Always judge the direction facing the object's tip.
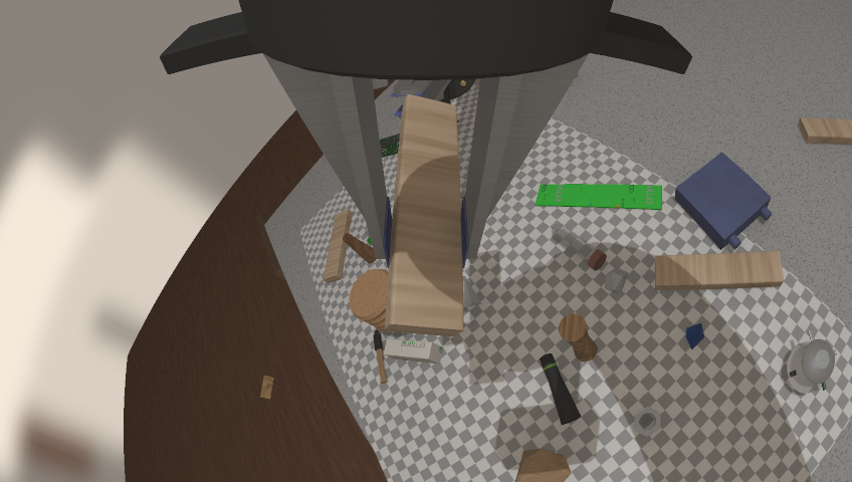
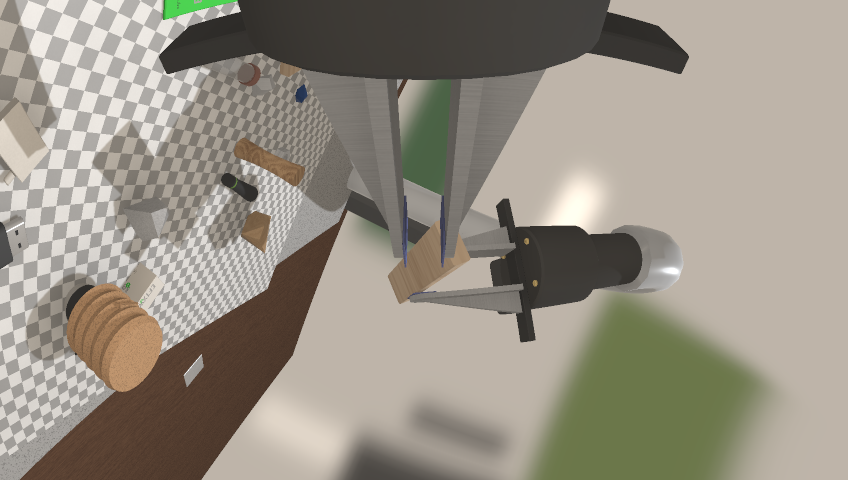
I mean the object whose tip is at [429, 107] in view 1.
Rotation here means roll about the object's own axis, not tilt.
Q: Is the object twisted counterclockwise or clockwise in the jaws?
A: counterclockwise
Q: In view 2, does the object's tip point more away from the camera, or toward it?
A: toward
